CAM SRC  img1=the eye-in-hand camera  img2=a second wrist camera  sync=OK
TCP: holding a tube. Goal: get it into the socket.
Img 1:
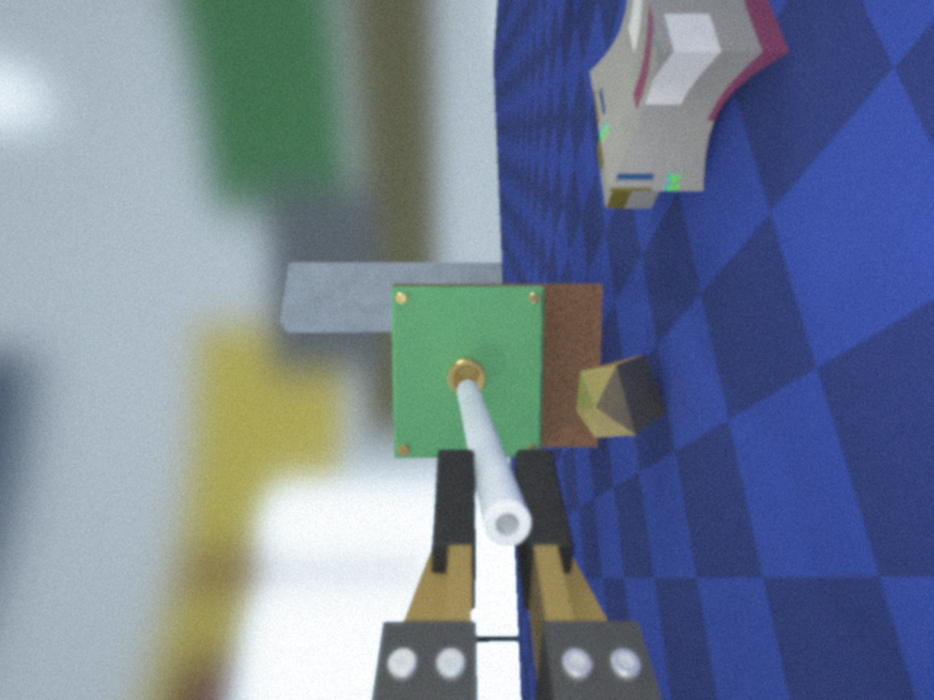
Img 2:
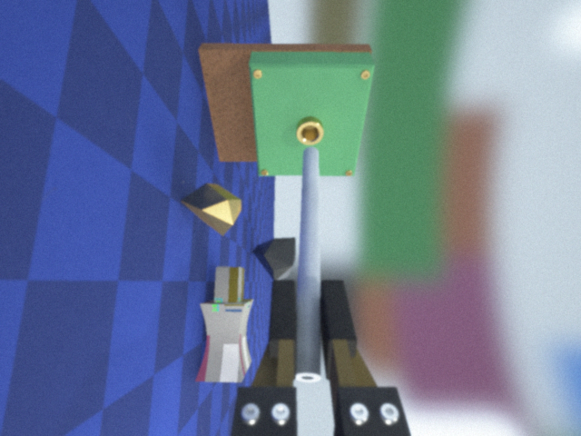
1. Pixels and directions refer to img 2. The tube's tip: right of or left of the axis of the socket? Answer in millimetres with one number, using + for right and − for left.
-0.1
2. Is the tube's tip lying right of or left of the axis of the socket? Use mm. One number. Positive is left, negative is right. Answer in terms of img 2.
0.1
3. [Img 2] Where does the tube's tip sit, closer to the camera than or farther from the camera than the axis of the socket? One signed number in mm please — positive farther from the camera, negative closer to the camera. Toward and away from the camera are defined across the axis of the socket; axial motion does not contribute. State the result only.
-0.8
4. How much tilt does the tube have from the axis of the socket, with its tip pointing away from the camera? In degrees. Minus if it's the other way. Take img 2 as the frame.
-1.1
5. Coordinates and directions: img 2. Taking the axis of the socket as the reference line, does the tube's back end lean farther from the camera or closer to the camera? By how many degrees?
1.1° farther
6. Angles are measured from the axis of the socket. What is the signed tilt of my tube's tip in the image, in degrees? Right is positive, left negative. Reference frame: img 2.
2.4°
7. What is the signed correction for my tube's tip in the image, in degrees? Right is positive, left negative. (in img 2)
-2.4°
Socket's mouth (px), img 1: (466, 378)
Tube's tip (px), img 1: (468, 390)
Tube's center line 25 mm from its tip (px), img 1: (471, 402)
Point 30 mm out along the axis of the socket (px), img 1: (468, 392)
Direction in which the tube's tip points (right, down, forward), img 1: [-0.05, -0.11, 0.99]
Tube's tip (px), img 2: (310, 153)
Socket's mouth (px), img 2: (309, 134)
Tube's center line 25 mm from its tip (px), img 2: (310, 178)
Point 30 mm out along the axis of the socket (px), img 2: (311, 159)
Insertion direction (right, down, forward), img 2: [0.01, -0.72, 0.70]
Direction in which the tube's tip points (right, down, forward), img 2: [0.05, -0.73, 0.68]
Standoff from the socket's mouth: 24.1 mm
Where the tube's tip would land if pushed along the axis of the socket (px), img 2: (309, 133)
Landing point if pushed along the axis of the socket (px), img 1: (467, 380)
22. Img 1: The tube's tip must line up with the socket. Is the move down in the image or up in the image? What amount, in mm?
0.7 mm up
